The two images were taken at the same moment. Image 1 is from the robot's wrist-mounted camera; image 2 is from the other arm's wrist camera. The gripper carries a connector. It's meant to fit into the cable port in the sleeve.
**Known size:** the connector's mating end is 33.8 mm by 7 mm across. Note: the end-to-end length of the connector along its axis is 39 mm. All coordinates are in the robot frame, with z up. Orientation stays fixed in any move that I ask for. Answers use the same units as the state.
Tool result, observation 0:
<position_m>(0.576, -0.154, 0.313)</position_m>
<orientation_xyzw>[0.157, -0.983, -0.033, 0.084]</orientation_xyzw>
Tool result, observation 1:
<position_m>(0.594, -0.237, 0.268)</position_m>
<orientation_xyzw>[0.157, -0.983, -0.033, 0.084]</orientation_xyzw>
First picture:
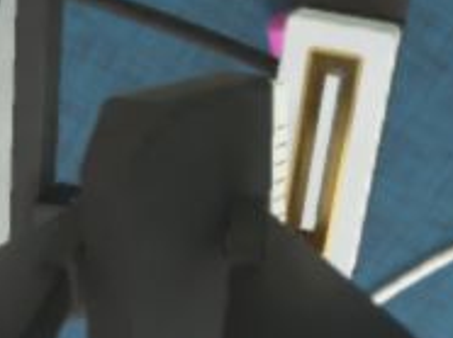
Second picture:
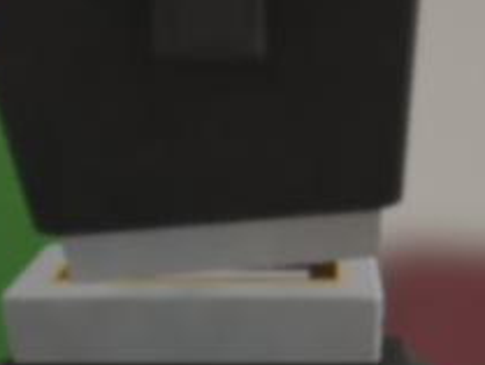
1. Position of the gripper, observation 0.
(0.576, -0.154, 0.313)

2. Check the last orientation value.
[0.157, -0.983, -0.033, 0.084]

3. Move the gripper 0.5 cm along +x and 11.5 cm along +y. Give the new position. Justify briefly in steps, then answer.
Now at (0.594, -0.237, 0.268)
Move by (0.005, 0.115, 0.000)
x: 0.594 + 0.005 = 0.599
y: -0.237 + 0.115 = -0.122
z: 0.268 + 0.000 = 0.268
Answer: (0.599, -0.122, 0.268)
